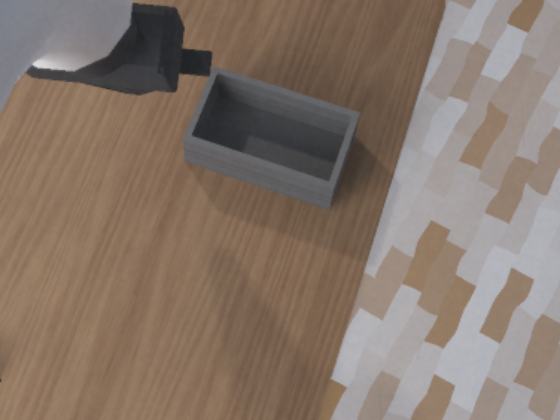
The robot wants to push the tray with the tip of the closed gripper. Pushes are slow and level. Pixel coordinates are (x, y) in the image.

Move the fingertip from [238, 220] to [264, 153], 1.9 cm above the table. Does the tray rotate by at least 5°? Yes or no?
No
